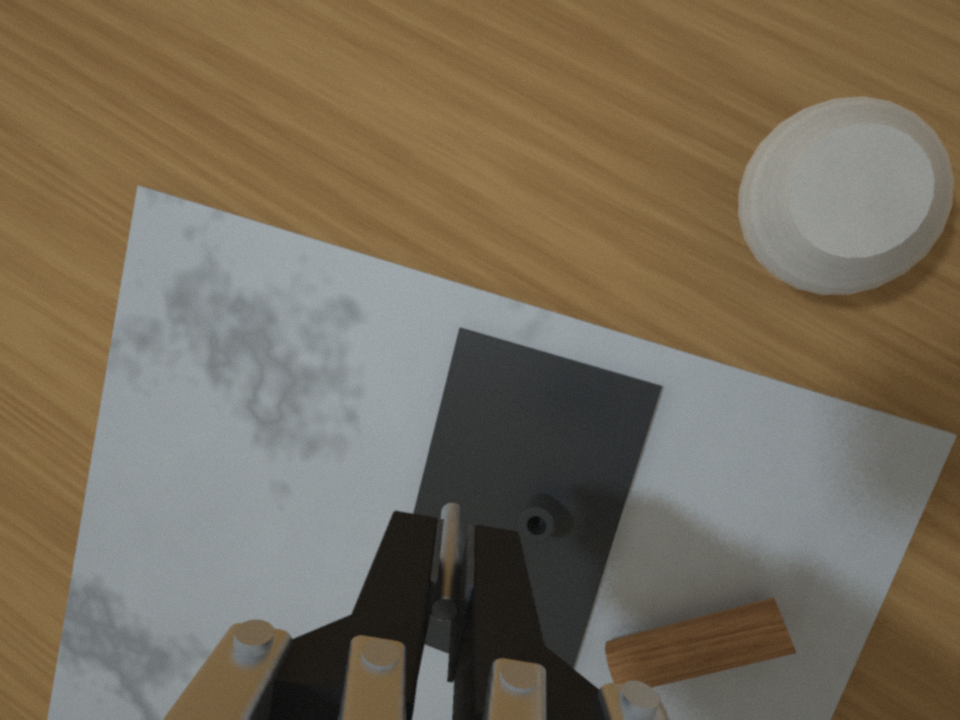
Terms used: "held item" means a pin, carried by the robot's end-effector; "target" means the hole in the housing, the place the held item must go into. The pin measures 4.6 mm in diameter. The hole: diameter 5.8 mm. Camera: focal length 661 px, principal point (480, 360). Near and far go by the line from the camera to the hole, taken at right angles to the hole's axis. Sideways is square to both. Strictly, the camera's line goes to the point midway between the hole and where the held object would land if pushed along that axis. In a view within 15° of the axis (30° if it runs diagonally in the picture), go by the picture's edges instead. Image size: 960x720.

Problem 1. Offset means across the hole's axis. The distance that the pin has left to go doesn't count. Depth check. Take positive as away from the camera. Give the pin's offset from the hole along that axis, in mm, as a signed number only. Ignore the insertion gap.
-14.3
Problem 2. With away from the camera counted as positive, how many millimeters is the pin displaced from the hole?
-14.3 mm
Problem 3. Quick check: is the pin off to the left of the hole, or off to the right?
It's off to the left.
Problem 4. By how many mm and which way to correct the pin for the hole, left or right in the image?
19.2 mm right
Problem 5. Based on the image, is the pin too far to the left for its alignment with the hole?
Yes
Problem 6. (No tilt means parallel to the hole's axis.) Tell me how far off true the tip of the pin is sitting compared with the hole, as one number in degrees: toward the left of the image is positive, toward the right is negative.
15°
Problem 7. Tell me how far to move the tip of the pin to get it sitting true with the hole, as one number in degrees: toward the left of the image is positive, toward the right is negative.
-15°
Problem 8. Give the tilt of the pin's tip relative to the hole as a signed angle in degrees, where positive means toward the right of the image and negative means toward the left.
-15°
